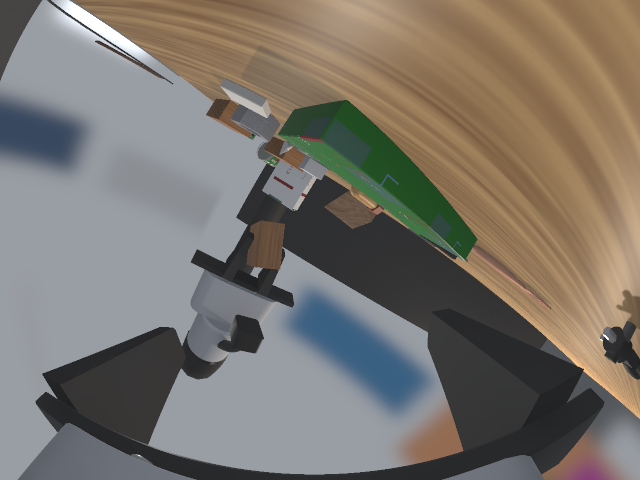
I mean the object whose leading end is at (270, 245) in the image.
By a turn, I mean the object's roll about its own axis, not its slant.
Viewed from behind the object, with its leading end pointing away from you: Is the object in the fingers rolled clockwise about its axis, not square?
Yes
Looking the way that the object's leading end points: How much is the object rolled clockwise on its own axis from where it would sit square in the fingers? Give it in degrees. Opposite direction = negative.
19
